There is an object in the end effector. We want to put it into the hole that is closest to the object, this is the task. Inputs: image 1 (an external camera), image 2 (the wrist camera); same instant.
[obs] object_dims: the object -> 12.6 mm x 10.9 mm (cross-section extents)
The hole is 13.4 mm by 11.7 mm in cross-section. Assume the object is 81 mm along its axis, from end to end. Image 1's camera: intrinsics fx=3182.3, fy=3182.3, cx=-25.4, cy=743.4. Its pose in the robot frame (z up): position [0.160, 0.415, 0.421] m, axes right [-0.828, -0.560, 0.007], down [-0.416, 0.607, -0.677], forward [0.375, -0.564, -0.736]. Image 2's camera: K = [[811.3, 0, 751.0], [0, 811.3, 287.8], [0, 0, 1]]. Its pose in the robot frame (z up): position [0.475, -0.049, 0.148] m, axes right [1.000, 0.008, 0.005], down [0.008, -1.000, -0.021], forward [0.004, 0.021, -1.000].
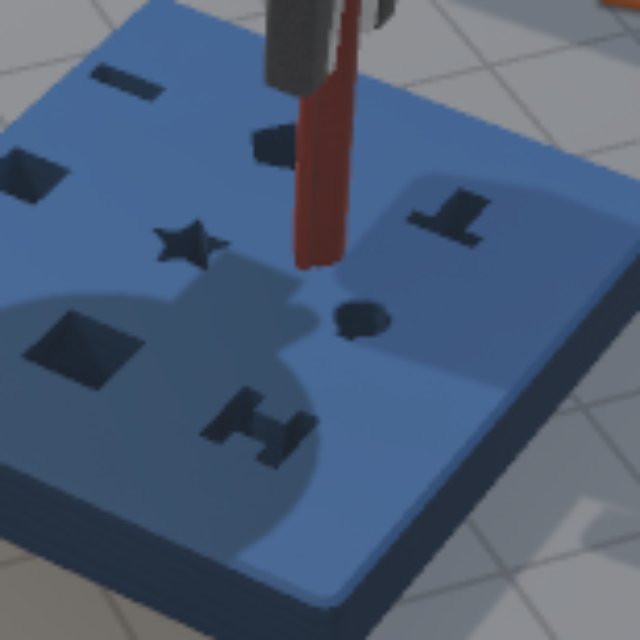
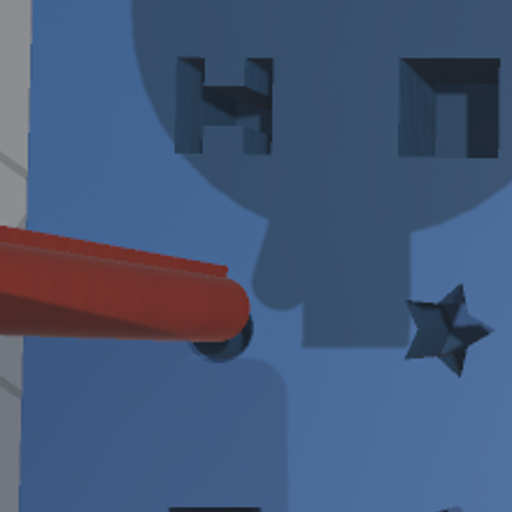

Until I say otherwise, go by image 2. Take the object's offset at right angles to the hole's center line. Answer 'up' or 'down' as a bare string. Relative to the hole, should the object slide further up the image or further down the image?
down
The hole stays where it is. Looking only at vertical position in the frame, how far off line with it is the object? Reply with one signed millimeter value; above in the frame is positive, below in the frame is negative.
+3.3 mm
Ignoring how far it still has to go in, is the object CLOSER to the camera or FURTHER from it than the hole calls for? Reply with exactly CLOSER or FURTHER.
CLOSER
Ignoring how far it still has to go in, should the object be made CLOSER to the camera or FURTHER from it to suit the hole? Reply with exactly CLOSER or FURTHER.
FURTHER
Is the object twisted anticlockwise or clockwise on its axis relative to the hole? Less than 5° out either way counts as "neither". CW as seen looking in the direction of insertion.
neither
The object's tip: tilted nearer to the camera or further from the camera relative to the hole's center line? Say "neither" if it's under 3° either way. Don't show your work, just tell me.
neither
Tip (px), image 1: (318, 249)
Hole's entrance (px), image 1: (362, 316)
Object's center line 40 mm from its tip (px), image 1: (327, 92)
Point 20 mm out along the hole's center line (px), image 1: (371, 240)
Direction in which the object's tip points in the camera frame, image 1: [0.04, 0.64, 0.77]
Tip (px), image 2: (216, 309)
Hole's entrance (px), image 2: (219, 328)
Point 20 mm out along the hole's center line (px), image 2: (137, 331)
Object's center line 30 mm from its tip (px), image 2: (68, 295)
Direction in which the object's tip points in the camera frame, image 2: [-0.02, 0.09, 1.00]
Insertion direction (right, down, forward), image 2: [0.00, 0.02, 1.00]
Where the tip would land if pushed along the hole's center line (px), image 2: (272, 308)
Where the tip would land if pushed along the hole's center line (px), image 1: (312, 309)
